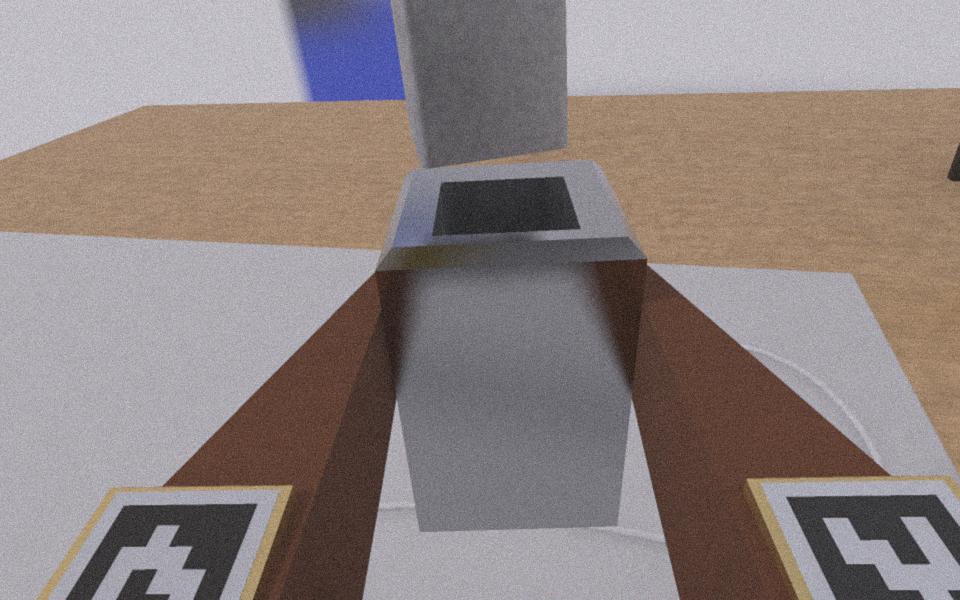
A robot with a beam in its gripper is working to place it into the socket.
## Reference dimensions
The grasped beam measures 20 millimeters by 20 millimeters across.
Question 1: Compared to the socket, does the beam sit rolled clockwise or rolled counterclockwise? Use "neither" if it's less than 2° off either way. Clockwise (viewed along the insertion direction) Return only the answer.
Counterclockwise
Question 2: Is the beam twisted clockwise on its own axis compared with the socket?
No
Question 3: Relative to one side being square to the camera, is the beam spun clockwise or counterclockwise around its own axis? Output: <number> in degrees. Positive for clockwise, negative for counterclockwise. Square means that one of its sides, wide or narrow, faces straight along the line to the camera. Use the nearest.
-9.1
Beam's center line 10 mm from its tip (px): (476, 65)
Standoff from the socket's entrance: 10.1 mm
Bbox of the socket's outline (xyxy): [431, 176, 581, 236]
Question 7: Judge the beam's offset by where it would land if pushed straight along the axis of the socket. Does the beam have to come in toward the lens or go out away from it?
in
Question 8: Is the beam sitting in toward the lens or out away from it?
out
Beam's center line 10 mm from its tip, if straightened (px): (479, 65)
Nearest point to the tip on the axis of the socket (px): (501, 138)
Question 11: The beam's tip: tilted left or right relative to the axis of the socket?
Right
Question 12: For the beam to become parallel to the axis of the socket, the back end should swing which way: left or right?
Right
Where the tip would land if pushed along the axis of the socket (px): (486, 202)
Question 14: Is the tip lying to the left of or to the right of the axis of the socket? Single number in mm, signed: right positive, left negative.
-2.6
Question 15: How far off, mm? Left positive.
2.6 mm
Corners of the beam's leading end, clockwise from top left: (409, 129), (532, 112), (570, 147), (421, 169)
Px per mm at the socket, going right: 6.5
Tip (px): (483, 137)
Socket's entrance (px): (503, 203)
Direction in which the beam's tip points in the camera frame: [0.09, 0.84, 0.53]
